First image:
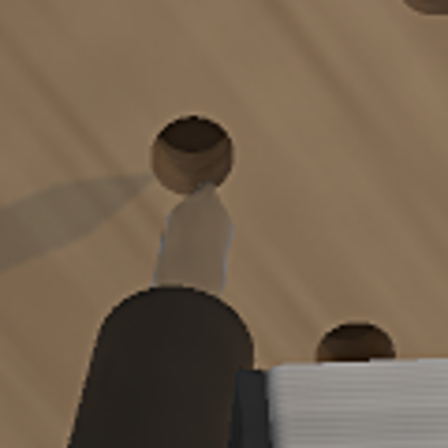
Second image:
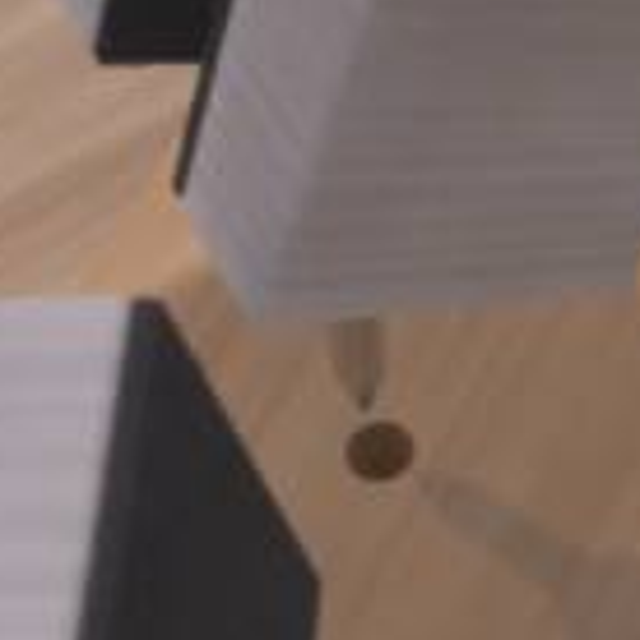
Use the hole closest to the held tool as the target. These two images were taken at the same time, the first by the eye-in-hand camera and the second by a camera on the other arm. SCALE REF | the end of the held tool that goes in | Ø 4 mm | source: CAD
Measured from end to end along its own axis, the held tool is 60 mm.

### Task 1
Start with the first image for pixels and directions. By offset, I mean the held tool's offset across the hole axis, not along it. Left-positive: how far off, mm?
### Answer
-1.0 mm

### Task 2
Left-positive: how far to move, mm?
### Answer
1.0 mm

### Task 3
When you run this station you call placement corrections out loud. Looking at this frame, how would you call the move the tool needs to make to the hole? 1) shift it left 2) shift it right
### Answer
1

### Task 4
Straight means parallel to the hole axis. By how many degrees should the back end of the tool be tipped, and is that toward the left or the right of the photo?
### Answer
5°, toward the right.

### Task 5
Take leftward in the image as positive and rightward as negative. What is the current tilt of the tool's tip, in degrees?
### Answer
-5°

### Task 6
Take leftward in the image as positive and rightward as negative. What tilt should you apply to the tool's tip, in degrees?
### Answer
5°

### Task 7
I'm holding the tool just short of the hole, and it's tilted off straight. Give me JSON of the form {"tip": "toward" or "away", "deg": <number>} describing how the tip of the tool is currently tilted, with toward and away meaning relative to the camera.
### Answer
{"tip": "toward", "deg": 4}
